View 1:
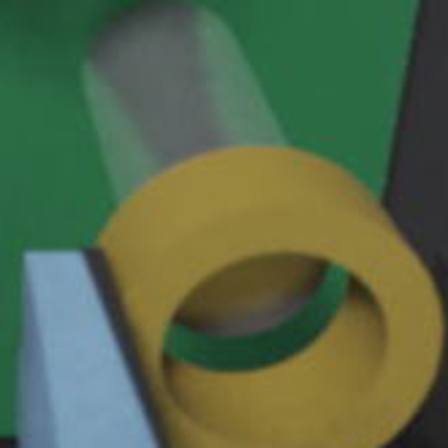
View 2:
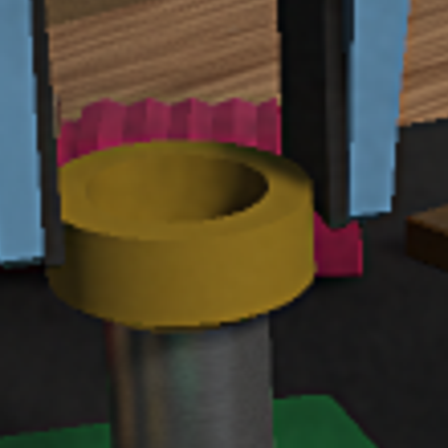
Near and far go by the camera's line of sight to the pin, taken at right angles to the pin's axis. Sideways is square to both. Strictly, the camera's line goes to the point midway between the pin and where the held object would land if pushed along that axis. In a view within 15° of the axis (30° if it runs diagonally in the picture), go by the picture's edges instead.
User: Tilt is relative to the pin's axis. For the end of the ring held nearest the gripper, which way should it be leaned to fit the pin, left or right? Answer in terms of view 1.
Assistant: left

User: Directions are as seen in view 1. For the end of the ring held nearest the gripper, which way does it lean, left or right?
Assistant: right

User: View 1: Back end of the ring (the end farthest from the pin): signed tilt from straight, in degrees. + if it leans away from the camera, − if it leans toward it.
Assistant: -3°
